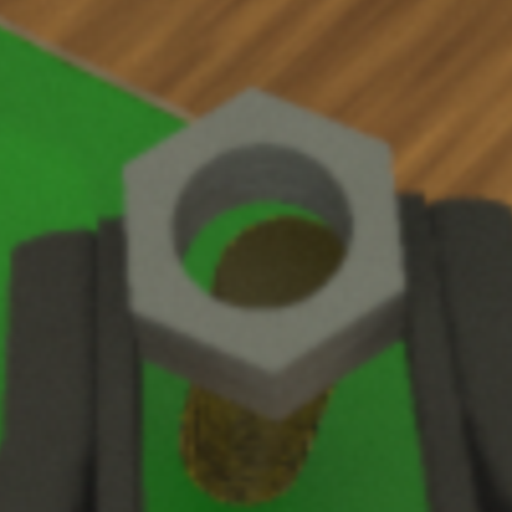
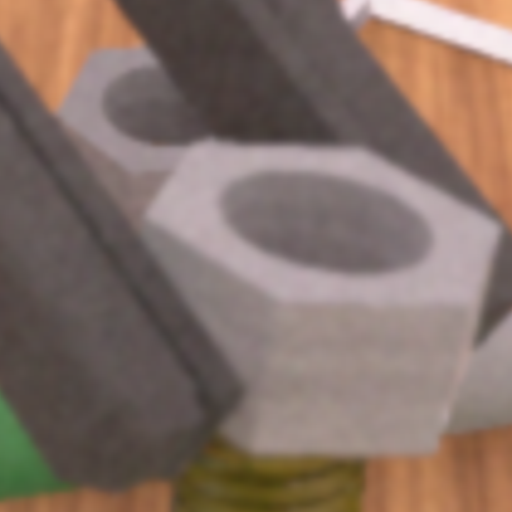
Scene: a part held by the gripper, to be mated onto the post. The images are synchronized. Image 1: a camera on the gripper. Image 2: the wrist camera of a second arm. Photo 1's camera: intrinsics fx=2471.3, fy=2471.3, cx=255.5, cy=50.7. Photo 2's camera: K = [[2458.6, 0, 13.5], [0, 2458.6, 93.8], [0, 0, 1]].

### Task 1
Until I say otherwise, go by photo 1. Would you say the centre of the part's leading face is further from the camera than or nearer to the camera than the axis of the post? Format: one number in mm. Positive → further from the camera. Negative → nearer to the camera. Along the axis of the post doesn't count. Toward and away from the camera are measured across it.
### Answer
-0.7
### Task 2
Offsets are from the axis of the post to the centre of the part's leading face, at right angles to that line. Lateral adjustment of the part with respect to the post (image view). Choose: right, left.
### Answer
Right
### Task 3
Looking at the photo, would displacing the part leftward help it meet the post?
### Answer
No
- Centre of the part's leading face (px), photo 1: [266, 281]
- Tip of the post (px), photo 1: [290, 285]
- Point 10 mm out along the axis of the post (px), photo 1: [308, 228]
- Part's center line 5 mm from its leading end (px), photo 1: [264, 249]
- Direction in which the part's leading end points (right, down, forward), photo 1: [0.04, 0.47, 0.88]
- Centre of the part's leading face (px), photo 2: [294, 368]
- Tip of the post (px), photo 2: [272, 404]
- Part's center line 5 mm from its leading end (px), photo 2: [312, 282]
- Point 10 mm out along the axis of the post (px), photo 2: [282, 231]
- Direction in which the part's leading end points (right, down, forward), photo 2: [-0.13, 0.90, 0.42]
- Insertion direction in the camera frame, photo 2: [0.00, 0.89, 0.45]
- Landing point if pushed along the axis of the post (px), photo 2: [293, 391]
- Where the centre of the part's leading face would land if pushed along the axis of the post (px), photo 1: [264, 288]
